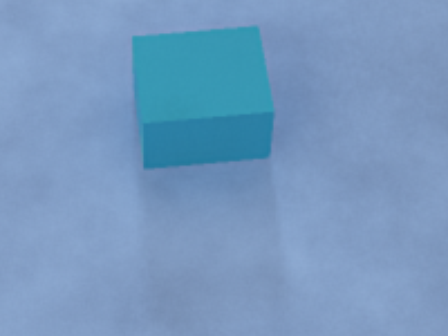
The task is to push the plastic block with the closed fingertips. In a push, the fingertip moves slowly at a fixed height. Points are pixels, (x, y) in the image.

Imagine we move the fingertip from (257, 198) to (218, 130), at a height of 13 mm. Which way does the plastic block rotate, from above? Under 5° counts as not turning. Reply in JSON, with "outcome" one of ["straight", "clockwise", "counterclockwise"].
{"outcome": "straight"}
